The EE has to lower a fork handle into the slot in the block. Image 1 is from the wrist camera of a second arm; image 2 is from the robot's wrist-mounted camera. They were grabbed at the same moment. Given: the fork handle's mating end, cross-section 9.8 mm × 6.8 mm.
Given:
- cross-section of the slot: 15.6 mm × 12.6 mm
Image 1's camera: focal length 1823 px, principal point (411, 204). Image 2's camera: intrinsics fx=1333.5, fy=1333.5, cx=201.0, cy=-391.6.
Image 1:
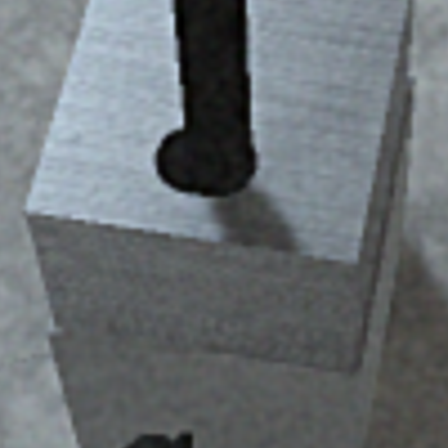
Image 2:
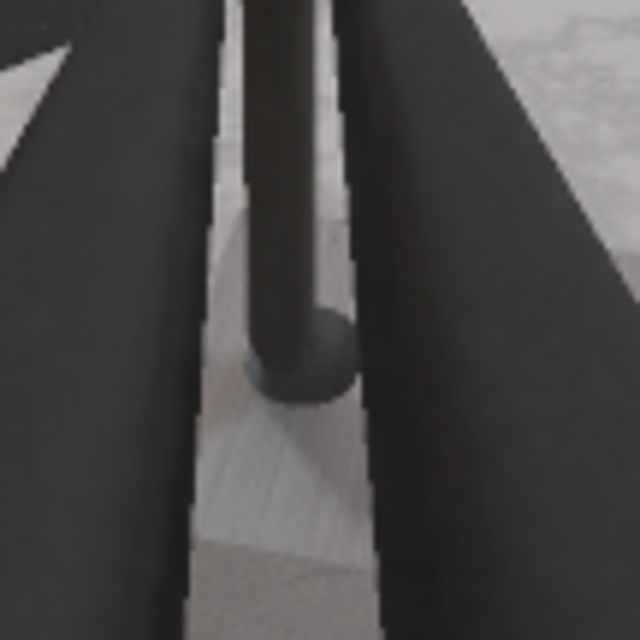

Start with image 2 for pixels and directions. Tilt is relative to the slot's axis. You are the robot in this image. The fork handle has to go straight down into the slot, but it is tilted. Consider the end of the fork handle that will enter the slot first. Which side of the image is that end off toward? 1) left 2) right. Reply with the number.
1
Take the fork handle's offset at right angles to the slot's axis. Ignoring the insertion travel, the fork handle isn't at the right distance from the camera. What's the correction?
Move it farther from the camera.
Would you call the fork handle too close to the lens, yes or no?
Yes
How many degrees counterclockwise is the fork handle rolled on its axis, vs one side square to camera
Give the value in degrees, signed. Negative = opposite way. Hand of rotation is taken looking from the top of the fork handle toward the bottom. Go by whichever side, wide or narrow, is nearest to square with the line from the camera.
-14.0
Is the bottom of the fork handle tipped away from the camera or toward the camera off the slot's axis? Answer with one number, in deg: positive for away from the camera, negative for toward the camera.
0.6
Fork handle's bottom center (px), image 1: (220, 168)
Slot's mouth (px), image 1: (206, 160)
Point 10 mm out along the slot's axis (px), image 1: (202, 123)
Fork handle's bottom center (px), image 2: (282, 356)
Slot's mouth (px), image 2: (304, 353)
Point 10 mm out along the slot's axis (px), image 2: (300, 269)
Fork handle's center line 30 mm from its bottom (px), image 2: (280, 97)
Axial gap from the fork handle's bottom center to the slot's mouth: 1.4 mm
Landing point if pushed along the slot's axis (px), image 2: (283, 368)
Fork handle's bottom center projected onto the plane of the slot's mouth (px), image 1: (221, 173)
